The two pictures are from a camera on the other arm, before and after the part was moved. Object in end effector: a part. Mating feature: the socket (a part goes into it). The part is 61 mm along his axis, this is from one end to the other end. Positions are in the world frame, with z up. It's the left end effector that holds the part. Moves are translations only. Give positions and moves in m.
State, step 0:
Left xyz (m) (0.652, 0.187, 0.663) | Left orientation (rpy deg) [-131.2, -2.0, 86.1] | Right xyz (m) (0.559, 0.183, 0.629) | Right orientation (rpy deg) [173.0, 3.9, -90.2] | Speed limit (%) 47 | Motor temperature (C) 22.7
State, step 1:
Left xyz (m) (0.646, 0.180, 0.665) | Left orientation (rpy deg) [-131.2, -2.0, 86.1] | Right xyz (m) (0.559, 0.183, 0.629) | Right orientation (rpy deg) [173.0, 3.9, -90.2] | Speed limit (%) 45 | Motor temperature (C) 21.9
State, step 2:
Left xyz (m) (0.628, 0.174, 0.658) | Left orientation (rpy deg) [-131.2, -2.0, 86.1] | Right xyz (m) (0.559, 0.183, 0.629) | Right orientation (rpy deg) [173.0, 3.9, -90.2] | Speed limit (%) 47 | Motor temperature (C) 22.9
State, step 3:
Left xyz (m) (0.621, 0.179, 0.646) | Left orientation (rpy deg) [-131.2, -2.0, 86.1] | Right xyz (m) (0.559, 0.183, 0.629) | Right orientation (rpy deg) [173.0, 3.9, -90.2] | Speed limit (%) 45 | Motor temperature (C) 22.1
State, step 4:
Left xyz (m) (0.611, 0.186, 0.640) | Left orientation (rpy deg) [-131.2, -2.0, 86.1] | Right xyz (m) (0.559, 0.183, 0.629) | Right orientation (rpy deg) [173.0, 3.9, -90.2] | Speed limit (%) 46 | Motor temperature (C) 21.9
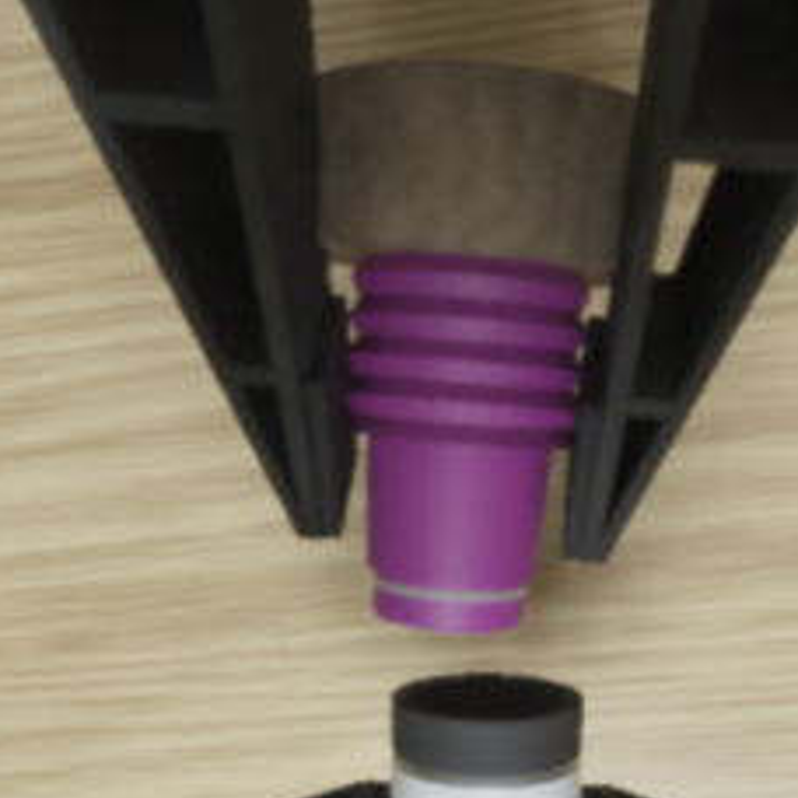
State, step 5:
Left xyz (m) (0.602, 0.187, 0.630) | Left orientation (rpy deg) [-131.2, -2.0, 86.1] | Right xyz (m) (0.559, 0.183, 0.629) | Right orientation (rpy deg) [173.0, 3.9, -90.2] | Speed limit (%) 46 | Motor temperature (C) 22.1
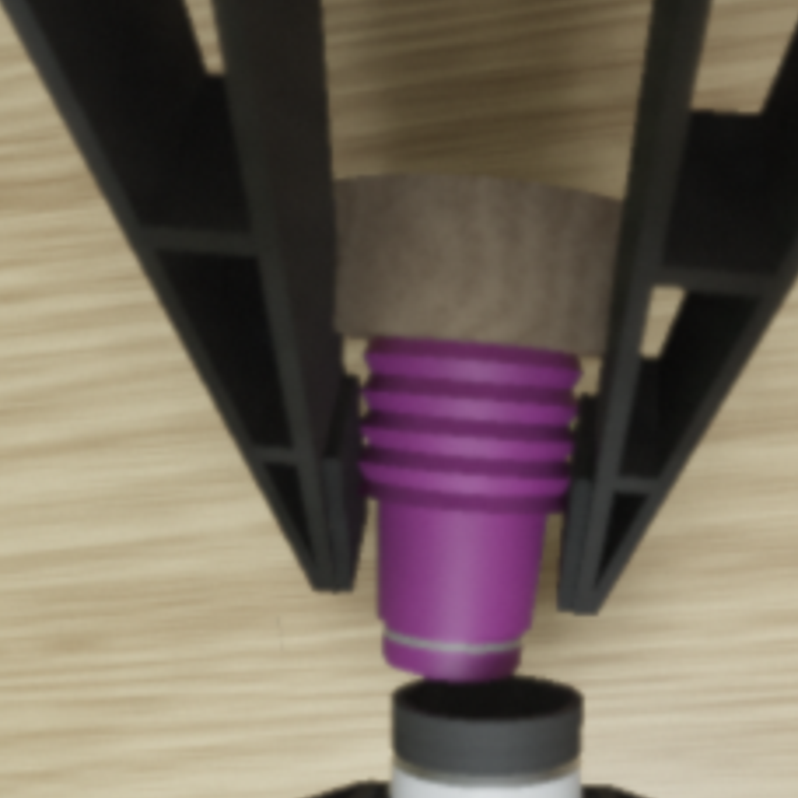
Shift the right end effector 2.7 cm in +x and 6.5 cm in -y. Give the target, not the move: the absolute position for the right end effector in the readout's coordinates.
(0.586, 0.118, 0.629)
